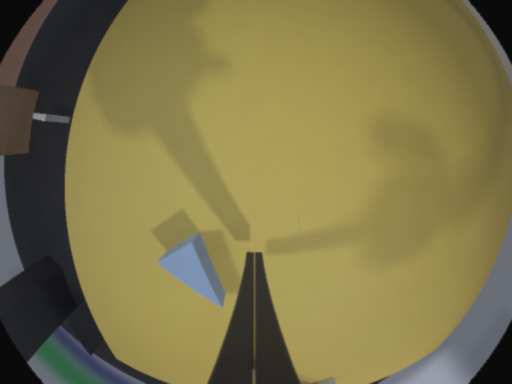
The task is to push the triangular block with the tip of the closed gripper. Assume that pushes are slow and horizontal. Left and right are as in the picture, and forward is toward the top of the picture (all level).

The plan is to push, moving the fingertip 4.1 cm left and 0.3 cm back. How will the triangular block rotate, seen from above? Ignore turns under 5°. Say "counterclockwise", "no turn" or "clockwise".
counterclockwise
